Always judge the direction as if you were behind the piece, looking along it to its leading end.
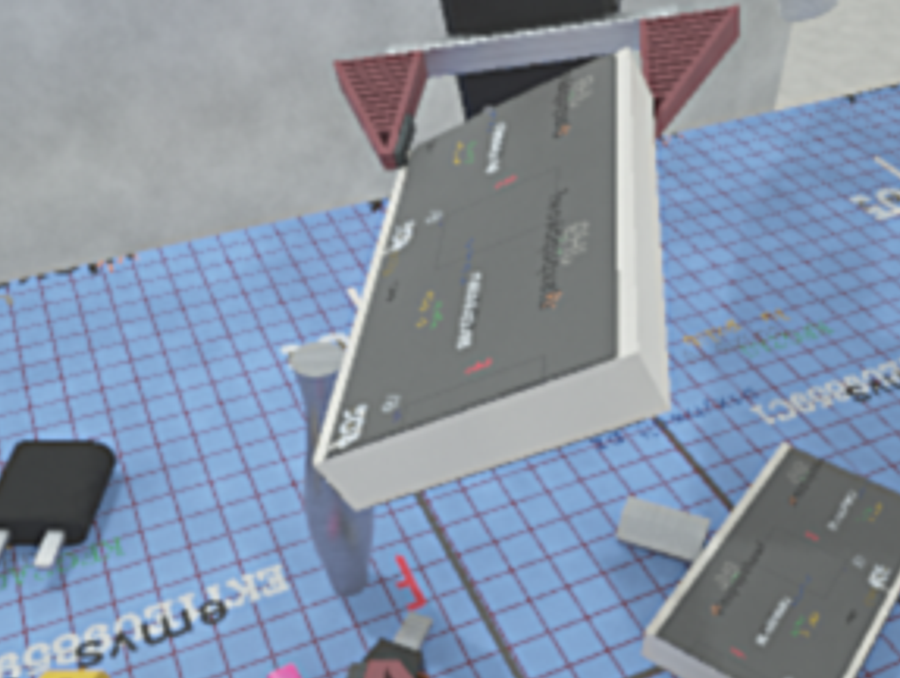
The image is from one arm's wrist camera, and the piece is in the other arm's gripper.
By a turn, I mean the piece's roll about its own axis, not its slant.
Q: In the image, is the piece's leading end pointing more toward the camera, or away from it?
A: toward
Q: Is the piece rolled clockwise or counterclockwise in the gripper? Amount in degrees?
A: 19 degrees clockwise
